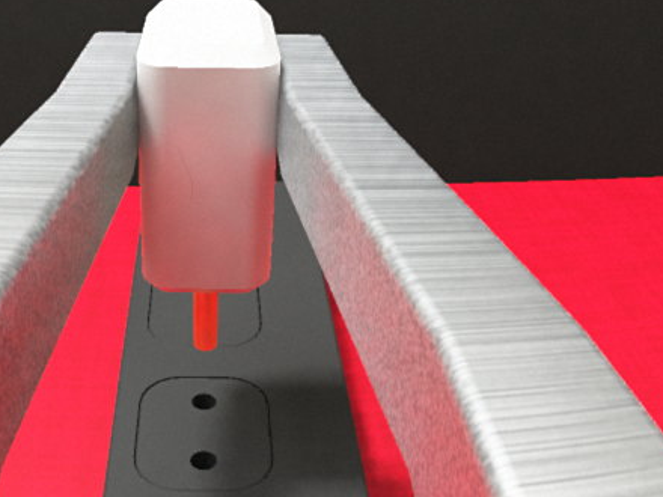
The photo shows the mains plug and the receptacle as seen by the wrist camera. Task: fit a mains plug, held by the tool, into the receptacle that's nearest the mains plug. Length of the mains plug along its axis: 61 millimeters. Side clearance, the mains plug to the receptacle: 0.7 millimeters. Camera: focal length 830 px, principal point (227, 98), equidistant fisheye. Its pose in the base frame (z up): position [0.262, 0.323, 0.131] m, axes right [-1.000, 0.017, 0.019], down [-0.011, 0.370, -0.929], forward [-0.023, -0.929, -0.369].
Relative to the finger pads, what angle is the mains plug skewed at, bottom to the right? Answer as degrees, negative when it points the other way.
0

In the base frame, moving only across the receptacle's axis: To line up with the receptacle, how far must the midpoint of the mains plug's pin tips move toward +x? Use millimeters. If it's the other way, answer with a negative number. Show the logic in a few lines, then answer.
Move to the right ≈ -0.3 mm, along [-1.00, 0.00, 0.00]
Move away from the viewer ≈ 0.1 mm, along [0.00, -1.00, 0.00]
x: -0.3 × -1.0 + 0.1 × 0.0 = 0.3 mm
Answer: 0.3

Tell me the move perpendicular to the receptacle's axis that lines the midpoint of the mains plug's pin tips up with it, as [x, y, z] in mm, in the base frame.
[0.3, -0.1, 0.0]

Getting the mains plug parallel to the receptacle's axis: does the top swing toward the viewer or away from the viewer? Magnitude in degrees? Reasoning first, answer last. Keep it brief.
If it were straight, the mains plug would be seen about 53° from end-on
It's seen about 53° from end-on
Its top leans 53 - 53 = 0°
Answer: 0°

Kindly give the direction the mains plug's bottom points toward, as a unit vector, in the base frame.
[0.00, 0.00, -1.00]

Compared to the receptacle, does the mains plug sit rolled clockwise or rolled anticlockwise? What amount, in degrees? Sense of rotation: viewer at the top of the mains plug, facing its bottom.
0°
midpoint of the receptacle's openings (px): (203, 430)
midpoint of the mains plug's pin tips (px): (205, 316)
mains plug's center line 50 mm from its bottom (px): (208, 79)
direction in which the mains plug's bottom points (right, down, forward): [-0.02, 0.93, 0.37]
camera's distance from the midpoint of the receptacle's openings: 18.8 cm
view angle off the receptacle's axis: 45°
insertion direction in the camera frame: [-0.02, 0.93, 0.37]
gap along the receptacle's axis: 32.2 mm
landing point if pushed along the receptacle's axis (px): (205, 430)
